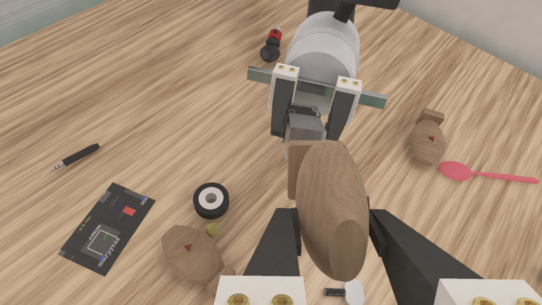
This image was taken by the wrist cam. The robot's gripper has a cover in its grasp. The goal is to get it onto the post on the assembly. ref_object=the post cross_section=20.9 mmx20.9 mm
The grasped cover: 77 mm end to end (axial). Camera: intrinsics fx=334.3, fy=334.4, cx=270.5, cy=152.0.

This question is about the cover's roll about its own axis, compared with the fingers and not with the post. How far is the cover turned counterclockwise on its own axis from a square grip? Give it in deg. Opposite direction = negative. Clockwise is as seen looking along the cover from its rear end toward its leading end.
0

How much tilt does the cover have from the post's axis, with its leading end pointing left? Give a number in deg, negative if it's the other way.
2

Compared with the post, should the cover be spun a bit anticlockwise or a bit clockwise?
clockwise

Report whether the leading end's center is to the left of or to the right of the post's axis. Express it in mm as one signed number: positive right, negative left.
1.8

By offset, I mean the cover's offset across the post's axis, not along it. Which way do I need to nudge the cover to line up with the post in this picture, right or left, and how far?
Left, 1.8 mm

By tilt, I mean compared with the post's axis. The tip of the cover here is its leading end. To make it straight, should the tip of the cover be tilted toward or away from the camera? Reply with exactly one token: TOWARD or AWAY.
TOWARD

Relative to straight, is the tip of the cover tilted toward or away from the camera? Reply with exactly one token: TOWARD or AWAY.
AWAY

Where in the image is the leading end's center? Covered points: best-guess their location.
[314, 166]

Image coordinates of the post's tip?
[305, 146]

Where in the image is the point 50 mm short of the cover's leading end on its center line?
[331, 209]

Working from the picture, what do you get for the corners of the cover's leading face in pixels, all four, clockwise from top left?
[287, 140], [343, 140], [340, 192], [286, 192]

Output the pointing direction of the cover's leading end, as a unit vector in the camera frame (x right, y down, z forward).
[0.01, -0.26, 0.97]

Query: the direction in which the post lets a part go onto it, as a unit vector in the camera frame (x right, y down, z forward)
[0.02, -0.35, 0.94]

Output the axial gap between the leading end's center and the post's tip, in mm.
31.1 mm

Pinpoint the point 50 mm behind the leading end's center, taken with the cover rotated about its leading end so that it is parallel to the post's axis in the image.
[329, 221]

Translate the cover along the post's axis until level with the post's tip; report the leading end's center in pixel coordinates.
[308, 146]
